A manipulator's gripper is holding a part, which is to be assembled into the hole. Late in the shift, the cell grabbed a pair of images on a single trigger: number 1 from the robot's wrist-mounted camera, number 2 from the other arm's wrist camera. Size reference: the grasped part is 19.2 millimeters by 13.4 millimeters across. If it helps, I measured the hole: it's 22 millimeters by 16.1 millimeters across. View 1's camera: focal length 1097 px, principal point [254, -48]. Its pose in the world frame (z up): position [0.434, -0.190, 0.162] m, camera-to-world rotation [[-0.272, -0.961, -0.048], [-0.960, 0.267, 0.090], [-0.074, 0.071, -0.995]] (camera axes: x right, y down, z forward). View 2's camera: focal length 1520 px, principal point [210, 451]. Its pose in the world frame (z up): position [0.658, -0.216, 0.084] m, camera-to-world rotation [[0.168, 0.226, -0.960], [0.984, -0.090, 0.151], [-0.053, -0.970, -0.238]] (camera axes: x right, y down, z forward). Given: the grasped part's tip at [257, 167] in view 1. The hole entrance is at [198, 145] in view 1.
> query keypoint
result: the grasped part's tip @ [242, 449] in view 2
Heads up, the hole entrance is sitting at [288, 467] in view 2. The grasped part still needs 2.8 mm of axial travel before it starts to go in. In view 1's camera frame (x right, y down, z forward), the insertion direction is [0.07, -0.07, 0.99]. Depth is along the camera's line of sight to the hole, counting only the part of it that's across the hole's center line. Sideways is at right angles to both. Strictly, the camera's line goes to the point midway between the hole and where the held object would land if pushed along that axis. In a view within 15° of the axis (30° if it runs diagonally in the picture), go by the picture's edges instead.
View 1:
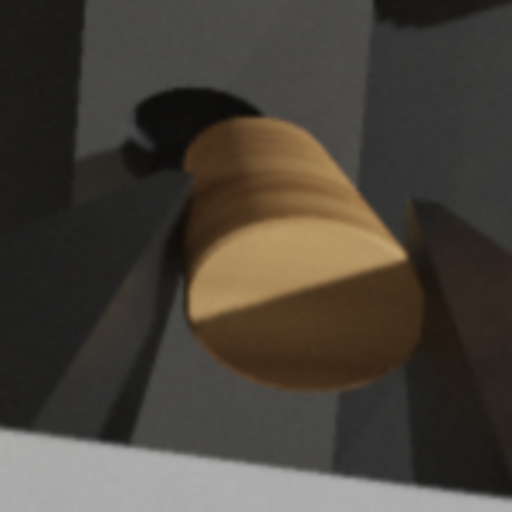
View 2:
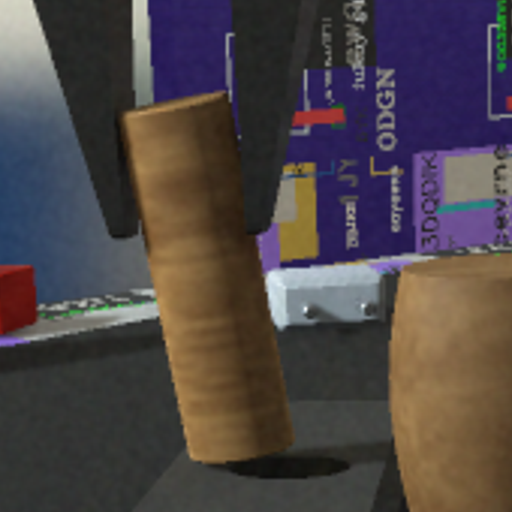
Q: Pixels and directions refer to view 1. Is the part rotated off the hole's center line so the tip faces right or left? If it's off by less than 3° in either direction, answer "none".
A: left
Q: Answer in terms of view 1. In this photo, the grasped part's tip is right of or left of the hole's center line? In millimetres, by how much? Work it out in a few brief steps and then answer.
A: Tip at [257, 167], hole at [198, 145]
Gap along the axis ≈ 2.8 mm
Pushed straight in, it lands at [259, 161]
Its miss has a component of 62.7 px right
Scale that way ≈ 7.4 px/mm
Offset = 62.7 / 7.4 = 8.5 mm
Final answer: right, 8.5 mm
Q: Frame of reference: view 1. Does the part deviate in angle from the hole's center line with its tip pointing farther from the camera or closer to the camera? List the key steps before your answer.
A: Tip at [257, 167]
50 mm back along its center line: [293, 266]
If it were straight, that would be at [216, 319]
The difference has a component of 74.2 px closer to the camera
At about 11.07 px/mm, that's 74.2 / 11.07 = 6.7 mm
Its tail end leans asin(6.7 / 50) = 8° that way, so its tip points farther from the camera
Final answer: farther
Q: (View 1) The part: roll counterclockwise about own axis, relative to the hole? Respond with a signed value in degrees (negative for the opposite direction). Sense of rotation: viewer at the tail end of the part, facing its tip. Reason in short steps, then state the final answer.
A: Across its tip, its midline runs from [189, 161] to [324, 173]
Matched to the hole, that would run from [189, 162] to [325, 172]
So it's rolled about 1° clockwise
Final answer: -1
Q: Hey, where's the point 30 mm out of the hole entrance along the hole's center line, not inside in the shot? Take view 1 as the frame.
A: [163, 213]
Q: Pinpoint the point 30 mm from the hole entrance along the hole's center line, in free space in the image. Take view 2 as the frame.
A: [281, 297]
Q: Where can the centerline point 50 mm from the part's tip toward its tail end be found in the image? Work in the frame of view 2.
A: [186, 171]
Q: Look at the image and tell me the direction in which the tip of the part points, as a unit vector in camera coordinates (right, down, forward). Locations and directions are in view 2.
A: [0.19, 0.93, 0.31]
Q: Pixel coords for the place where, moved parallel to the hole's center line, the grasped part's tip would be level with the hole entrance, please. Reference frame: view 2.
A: [243, 465]
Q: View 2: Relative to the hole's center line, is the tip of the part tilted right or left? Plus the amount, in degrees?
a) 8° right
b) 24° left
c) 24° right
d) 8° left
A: a
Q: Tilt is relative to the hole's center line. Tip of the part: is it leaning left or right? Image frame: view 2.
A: Right.
